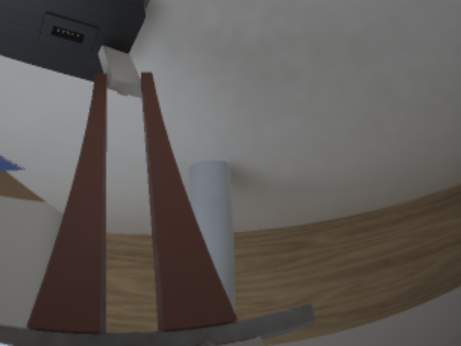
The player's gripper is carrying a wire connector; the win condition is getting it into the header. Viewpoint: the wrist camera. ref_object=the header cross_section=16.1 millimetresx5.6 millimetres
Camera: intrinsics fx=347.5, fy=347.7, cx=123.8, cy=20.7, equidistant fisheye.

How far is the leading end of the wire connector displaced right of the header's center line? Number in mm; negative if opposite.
23.4
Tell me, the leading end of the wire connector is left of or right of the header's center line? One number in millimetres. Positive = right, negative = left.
23.4
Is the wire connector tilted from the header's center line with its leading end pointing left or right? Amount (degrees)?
left, 10 deg
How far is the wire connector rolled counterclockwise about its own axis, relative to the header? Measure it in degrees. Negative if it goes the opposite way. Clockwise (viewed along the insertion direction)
-8
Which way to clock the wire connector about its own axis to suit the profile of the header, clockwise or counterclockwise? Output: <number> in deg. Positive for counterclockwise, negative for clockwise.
8
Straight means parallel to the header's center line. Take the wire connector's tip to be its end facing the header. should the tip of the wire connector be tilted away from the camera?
no
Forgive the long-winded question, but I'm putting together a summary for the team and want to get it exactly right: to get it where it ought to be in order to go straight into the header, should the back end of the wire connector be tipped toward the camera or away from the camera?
Away
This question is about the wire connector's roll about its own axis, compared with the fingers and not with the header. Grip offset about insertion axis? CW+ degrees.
+29°
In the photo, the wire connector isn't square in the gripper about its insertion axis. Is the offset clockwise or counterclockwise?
Clockwise
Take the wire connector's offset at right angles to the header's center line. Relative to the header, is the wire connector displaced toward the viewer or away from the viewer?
Away from the viewer
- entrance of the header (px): (67, 34)
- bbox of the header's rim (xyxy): [50, 25, 85, 43]
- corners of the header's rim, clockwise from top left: (53, 25), (85, 34), (81, 43), (50, 34)
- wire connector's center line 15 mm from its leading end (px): (119, 70)
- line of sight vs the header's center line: 34 deg
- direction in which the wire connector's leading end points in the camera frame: [-0.21, -0.42, 0.88]
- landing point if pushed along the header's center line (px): (113, 51)
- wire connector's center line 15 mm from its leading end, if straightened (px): (114, 72)
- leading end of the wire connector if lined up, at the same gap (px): (67, 37)
